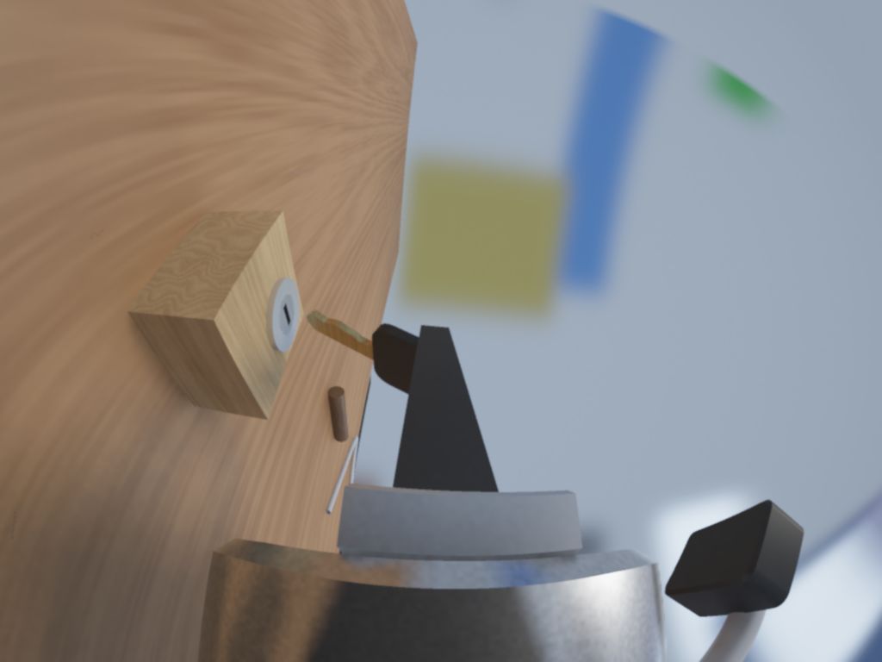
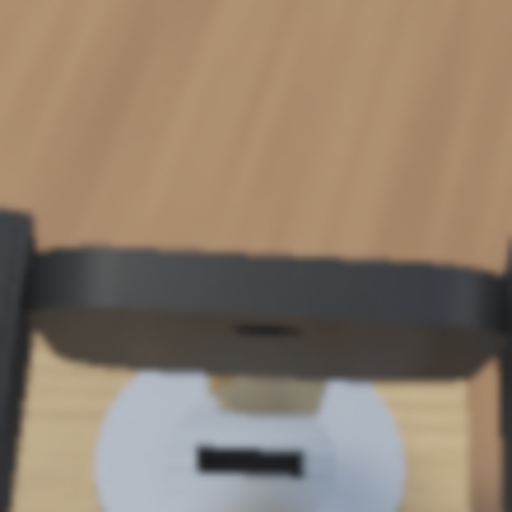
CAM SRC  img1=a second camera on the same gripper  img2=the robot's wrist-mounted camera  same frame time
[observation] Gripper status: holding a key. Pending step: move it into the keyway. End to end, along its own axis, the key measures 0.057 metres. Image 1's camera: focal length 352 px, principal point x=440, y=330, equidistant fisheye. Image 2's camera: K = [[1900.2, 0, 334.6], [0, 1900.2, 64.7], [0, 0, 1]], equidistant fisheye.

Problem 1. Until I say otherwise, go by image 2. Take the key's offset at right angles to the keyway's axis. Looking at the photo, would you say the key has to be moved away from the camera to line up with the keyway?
No

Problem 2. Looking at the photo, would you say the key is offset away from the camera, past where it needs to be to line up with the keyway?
Yes

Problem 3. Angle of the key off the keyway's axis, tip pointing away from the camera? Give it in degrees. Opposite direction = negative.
26

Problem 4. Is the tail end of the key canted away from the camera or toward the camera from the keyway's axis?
Toward

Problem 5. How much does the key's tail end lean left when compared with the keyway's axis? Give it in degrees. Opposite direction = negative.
0
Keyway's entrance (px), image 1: x=287, y=314
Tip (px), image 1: x=309, y=316
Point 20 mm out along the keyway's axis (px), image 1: x=339, y=319
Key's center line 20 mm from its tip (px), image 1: x=352, y=338
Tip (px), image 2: x=264, y=402
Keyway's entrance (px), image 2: x=250, y=462
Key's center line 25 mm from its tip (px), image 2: x=266, y=362
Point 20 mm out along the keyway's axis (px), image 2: x=255, y=333
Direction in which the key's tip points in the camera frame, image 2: [-0.04, 0.29, 0.96]
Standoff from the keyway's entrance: 8 mm
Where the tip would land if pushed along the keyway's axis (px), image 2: x=262, y=451
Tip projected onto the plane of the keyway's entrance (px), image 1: x=288, y=314
